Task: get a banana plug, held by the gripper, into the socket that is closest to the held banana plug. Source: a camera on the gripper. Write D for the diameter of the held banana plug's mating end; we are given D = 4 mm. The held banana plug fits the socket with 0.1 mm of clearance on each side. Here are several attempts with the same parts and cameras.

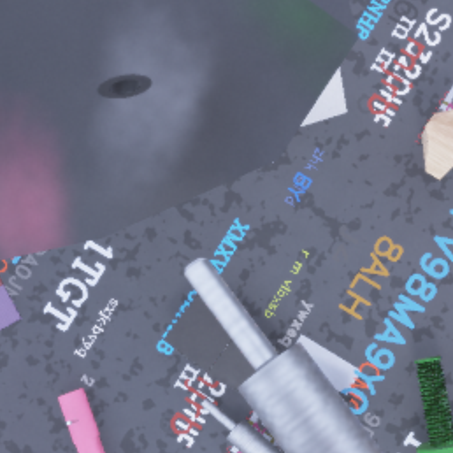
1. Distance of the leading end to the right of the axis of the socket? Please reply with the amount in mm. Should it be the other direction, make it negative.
2.1

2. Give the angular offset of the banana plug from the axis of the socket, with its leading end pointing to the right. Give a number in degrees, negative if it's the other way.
-19

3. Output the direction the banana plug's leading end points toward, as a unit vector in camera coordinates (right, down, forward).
[-0.60, -0.80, 0.04]

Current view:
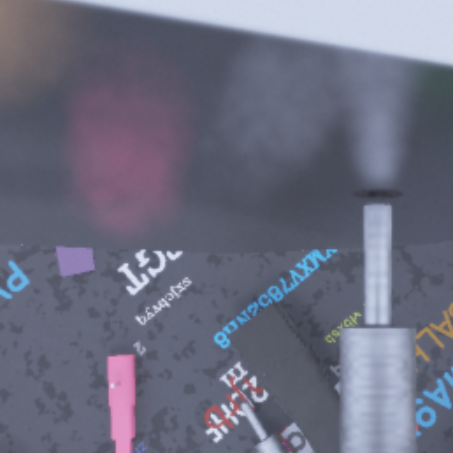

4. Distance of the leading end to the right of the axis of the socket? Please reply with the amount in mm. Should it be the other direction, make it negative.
0.0

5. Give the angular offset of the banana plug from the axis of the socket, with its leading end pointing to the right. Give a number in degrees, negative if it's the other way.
0

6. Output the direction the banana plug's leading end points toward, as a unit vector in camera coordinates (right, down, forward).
[0.00, -1.00, 0.07]

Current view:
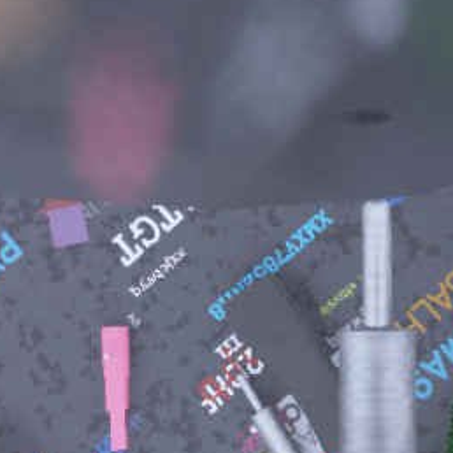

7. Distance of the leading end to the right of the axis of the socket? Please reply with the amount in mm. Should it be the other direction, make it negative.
1.6

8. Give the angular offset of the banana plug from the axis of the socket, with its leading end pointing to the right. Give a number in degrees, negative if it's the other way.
0

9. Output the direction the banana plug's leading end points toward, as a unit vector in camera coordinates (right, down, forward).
[0.00, -1.00, 0.02]

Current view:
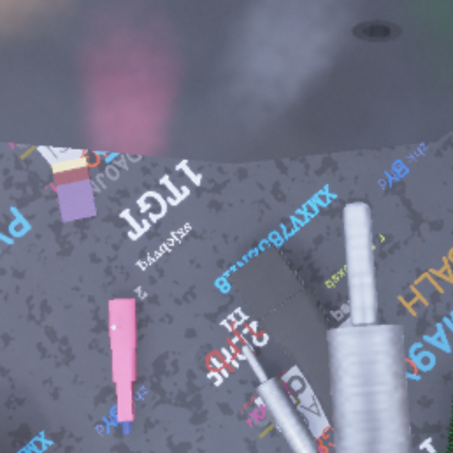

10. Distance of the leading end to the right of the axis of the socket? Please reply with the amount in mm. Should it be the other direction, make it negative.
-3.1

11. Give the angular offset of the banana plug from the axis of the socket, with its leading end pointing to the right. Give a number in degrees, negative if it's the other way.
-4

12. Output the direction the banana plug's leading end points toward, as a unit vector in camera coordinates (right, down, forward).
[-0.07, -0.99, 0.11]

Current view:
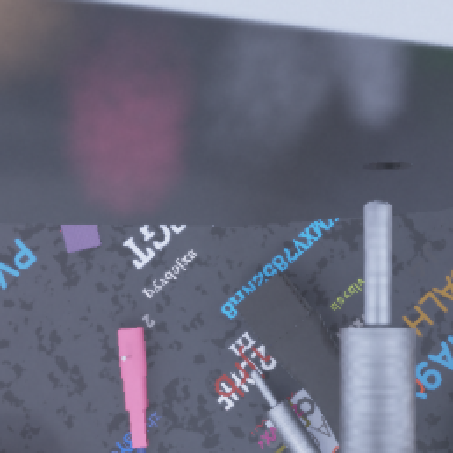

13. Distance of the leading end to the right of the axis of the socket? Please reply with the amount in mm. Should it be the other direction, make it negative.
-1.6

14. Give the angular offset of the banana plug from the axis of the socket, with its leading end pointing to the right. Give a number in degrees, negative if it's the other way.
2

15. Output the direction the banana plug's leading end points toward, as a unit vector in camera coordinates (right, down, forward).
[0.00, -1.00, 0.07]

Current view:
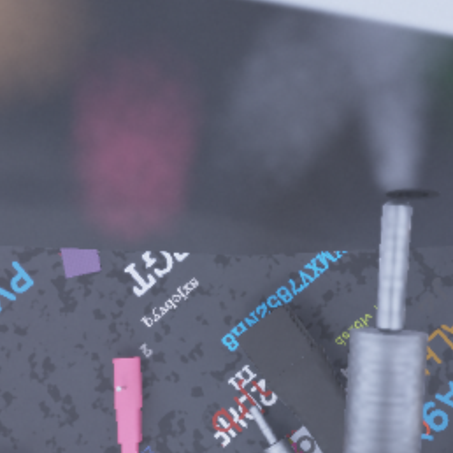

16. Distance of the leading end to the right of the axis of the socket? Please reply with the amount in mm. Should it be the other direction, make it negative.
-2.1

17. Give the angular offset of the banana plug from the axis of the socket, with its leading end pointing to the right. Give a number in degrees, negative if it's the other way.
4

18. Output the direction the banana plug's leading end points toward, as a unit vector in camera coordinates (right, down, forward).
[0.06, -1.00, -0.01]

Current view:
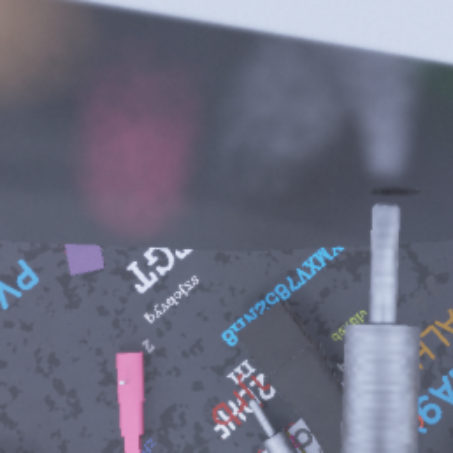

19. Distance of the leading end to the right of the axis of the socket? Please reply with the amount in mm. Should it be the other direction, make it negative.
-1.4

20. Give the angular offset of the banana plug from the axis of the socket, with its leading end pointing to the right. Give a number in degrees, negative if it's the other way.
2

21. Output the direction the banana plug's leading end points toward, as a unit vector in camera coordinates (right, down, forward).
[0.03, -0.99, 0.12]

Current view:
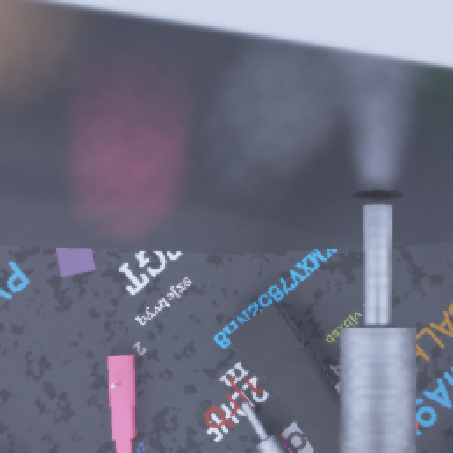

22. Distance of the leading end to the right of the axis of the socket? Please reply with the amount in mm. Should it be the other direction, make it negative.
-0.1

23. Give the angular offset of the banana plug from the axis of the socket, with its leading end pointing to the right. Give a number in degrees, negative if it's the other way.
0

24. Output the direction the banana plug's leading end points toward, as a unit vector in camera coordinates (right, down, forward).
[0.00, -1.00, 0.07]
